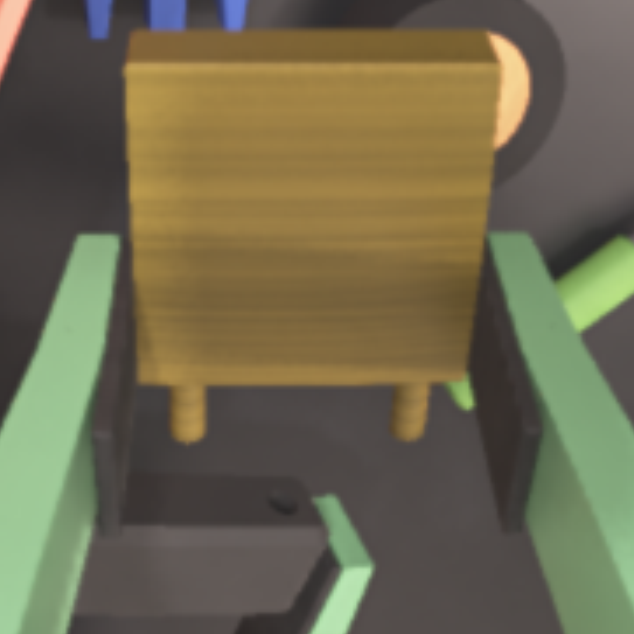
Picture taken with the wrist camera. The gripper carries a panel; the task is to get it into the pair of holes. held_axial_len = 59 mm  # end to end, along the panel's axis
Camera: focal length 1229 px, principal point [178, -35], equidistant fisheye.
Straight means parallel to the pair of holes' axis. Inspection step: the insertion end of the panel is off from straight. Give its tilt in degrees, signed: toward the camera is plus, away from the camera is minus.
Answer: -11°

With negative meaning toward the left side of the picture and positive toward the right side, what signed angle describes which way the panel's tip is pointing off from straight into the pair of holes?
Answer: +17°

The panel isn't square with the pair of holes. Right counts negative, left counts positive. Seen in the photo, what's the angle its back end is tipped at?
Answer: 17°

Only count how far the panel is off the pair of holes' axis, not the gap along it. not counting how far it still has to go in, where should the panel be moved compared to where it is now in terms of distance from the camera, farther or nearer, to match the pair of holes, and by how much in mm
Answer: farther, 3 mm

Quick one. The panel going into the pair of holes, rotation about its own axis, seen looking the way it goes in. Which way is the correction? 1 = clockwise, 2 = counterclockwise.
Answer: 2

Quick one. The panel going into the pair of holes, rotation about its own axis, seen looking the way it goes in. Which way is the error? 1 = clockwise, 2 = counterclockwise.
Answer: 1

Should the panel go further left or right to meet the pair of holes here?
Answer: left

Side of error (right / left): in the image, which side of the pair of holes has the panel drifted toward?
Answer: Right
